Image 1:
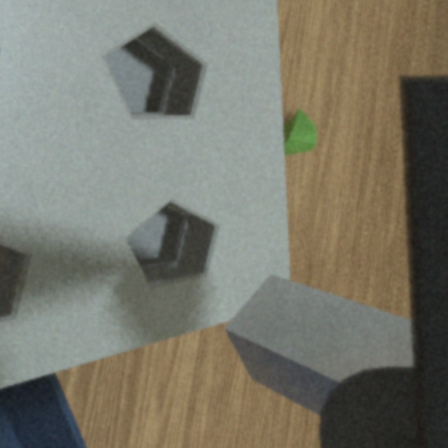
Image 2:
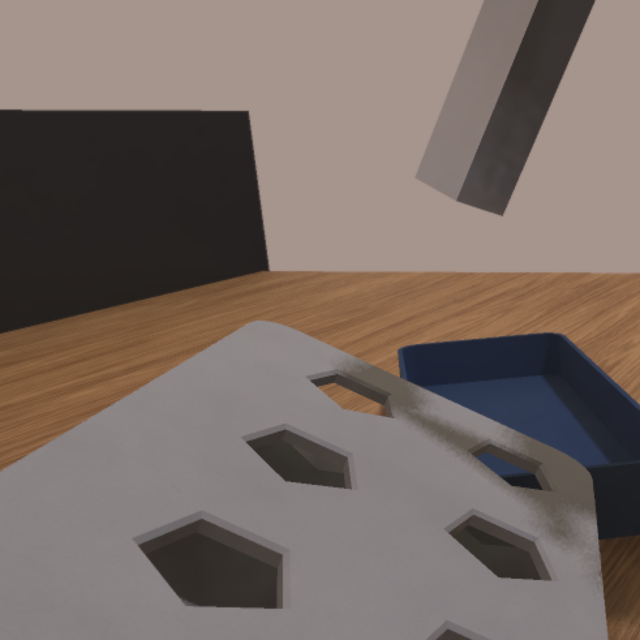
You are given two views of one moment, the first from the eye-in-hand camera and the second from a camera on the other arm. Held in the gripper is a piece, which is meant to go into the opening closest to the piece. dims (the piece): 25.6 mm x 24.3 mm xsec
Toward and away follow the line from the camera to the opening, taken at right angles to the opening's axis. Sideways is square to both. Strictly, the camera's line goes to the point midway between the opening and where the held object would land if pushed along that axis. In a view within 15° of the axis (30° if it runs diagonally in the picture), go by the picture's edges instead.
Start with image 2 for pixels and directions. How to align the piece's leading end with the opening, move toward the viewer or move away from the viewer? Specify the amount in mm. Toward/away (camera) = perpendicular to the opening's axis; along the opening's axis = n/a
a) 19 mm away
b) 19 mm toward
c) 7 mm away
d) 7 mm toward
d
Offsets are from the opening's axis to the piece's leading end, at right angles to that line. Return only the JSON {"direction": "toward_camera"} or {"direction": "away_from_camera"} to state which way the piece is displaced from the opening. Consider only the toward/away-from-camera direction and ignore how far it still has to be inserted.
{"direction": "away_from_camera"}
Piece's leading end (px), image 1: (276, 325)
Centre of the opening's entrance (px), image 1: (175, 245)
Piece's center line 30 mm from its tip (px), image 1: (358, 360)
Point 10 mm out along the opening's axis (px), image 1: (191, 251)
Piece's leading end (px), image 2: (460, 195)
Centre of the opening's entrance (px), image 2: (355, 393)
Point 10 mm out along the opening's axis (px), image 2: (368, 362)
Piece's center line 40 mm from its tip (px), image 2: (519, 50)
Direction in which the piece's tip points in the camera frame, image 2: [-0.39, 0.87, 0.30]
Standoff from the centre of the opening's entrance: 62 mm
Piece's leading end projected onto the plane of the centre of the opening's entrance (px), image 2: (374, 391)
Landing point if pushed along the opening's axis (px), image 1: (163, 272)
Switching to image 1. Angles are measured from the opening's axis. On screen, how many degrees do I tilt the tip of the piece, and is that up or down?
2°, up
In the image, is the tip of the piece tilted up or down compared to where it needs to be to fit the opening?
down
